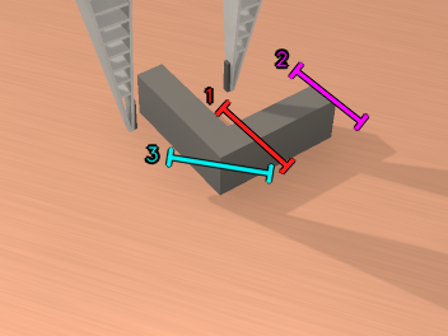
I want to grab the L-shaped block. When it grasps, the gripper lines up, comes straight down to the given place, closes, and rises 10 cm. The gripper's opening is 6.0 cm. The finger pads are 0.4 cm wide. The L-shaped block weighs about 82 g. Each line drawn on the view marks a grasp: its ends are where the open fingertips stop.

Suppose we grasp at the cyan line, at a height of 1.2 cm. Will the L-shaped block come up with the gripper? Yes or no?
No
